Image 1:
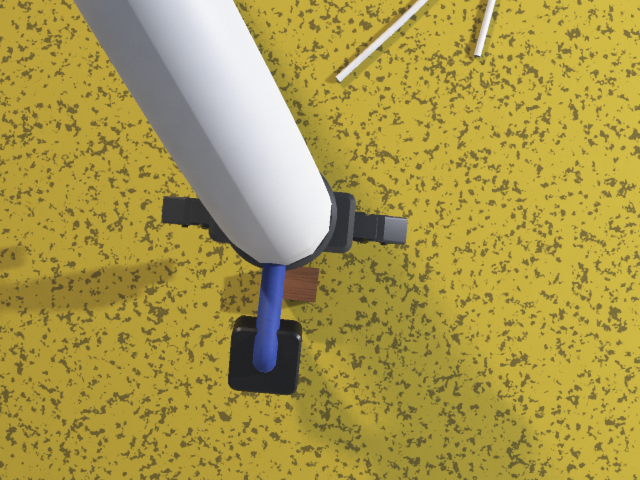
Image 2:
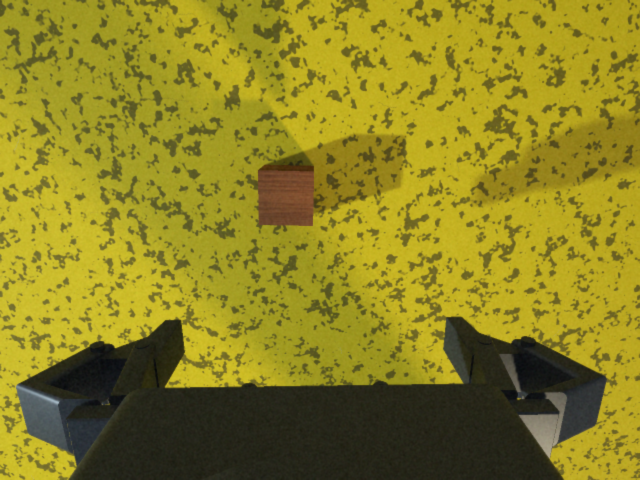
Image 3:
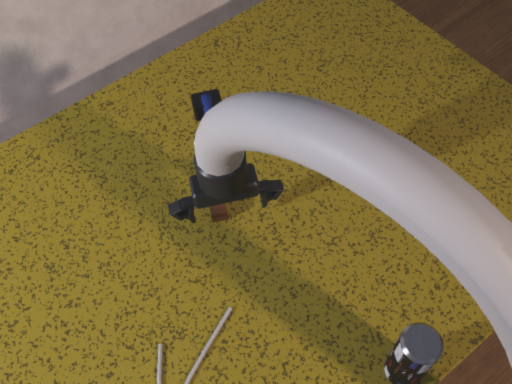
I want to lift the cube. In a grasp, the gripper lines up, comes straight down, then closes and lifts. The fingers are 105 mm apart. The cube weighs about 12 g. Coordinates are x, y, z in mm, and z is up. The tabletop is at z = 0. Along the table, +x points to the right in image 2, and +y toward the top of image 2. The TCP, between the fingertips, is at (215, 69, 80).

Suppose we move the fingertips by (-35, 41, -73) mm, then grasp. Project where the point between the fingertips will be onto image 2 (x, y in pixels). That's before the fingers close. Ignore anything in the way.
(250, 201)

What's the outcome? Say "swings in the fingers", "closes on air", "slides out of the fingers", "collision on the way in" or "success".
success
